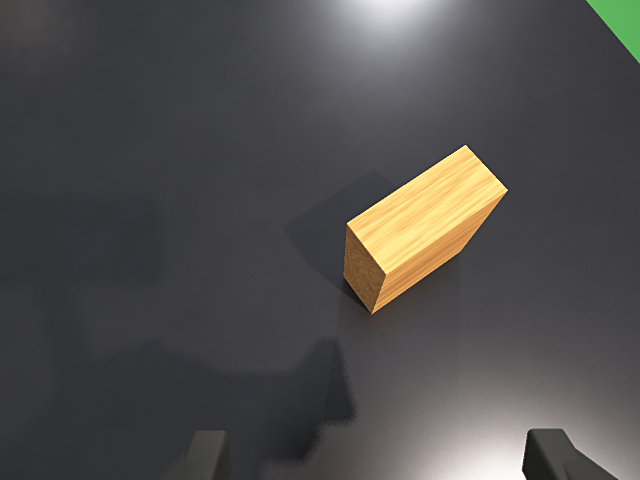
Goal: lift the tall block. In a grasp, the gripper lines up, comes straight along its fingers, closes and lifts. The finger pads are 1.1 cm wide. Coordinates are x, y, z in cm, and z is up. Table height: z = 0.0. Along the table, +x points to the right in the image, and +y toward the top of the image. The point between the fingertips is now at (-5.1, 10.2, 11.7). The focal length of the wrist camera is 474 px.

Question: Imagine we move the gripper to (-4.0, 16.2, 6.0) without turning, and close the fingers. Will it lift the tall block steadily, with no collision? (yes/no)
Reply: no
